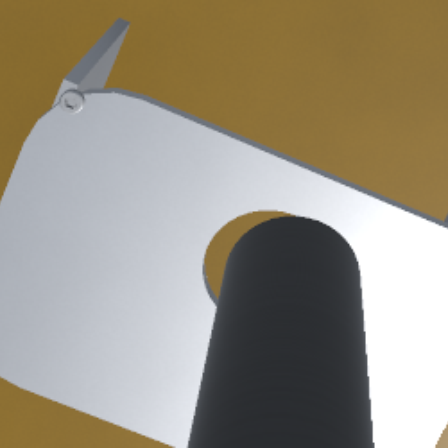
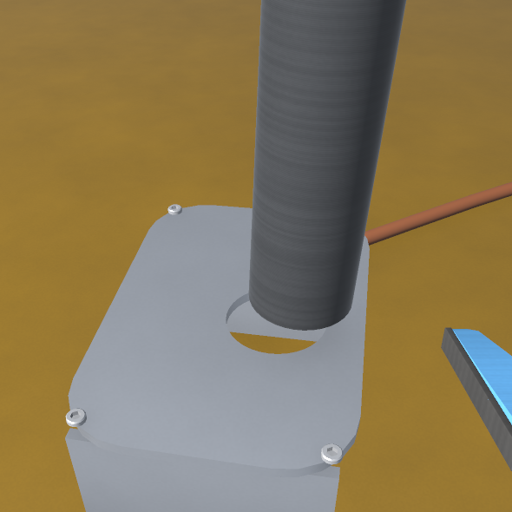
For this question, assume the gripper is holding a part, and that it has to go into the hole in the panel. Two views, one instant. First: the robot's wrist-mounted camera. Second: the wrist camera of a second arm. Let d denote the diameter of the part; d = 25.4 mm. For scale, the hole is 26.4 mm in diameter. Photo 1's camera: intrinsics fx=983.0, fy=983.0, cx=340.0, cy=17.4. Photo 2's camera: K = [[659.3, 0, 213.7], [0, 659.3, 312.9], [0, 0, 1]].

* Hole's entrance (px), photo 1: [269, 271]
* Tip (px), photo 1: [292, 279]
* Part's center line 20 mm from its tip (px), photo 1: [288, 336]
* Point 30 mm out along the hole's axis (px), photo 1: [256, 359]
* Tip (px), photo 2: [300, 295]
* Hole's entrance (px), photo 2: [276, 319]
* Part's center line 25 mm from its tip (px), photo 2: [309, 208]
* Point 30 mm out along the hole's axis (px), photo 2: [279, 221]
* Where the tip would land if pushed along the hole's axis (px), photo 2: [298, 328]
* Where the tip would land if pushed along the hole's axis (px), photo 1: [295, 251]
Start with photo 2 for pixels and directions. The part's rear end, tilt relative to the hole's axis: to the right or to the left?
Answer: Right
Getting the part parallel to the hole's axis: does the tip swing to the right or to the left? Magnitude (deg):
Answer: 2° right
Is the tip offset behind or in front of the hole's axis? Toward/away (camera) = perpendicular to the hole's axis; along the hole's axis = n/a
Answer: In front
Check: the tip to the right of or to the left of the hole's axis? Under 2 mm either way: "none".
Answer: Right
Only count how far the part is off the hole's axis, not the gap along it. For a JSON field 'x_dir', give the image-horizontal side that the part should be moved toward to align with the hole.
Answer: left
